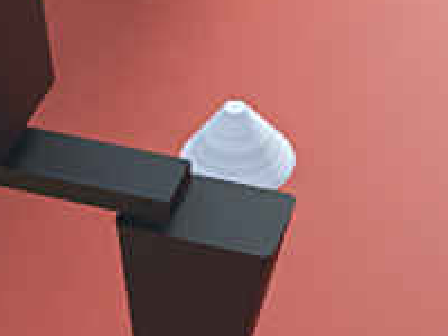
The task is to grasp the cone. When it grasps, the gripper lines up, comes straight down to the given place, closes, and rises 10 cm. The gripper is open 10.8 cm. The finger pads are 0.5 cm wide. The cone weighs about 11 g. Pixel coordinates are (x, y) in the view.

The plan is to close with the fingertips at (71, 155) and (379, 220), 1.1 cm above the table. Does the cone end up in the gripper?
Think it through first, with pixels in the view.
Way in: clear.
Between the pads: nothing. They close 1.1 cm to the side of it.
Answer: No
